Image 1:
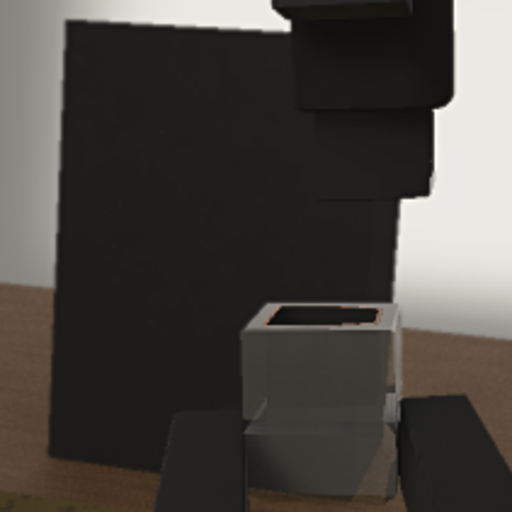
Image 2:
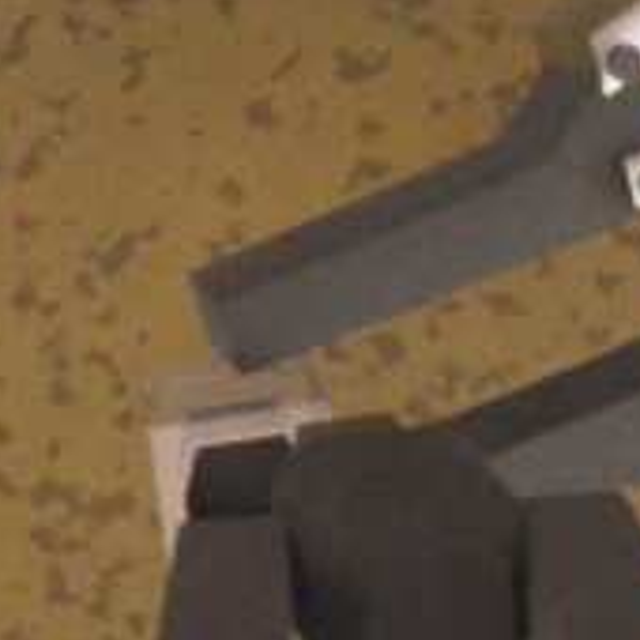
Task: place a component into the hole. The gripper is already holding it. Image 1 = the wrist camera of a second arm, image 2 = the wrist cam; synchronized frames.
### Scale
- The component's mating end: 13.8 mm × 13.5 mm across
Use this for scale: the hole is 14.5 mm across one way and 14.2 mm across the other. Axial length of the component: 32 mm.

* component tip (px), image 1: (378, 191)
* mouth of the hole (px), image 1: (324, 315)
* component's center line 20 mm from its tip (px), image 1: (374, 33)
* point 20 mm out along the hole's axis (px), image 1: (321, 172)
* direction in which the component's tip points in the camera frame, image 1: [0.04, 0.98, 0.20]
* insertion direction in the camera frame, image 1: [0.03, 0.99, 0.11]
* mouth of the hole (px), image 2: (248, 499)
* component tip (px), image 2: (348, 480)
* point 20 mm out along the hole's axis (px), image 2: (267, 579)
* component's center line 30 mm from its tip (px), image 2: (434, 613)
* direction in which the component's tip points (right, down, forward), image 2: [-0.24, -0.26, 0.93]
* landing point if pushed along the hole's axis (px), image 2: (324, 416)
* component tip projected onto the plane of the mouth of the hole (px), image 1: (381, 329)

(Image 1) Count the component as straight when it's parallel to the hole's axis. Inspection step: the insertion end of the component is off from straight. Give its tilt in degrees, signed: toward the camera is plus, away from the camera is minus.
-6°

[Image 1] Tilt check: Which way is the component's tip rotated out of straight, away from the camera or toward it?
The tip is rotated 6° away from the camera.

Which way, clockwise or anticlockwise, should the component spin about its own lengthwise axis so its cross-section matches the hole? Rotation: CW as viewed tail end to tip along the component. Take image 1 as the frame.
anticlockwise

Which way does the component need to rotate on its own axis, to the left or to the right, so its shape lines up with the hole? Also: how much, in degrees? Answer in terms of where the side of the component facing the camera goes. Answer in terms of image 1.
right, 3 degrees

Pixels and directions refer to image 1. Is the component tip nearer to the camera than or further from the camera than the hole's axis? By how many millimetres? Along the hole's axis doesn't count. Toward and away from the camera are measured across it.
nearer, 10 mm

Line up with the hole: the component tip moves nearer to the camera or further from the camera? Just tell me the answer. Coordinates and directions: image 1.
further

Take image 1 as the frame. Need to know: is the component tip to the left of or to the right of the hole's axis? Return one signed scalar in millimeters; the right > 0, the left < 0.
8

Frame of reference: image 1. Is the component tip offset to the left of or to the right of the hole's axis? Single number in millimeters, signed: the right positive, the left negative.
8
